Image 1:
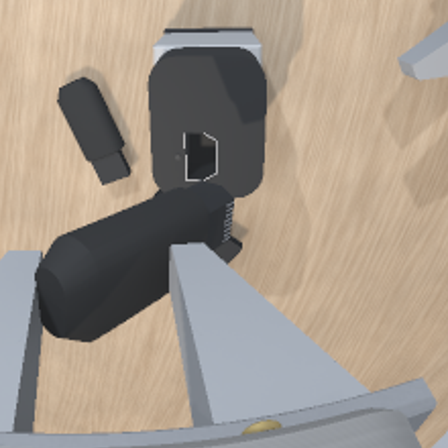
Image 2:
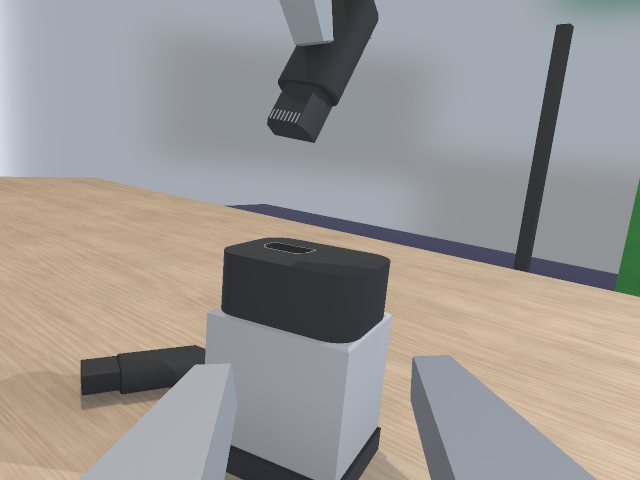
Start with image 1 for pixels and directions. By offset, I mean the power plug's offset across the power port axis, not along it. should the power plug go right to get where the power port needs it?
no
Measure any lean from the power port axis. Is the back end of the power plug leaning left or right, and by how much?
Left, 31°
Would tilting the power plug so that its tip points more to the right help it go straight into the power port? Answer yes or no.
no
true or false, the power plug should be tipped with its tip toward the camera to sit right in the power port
true
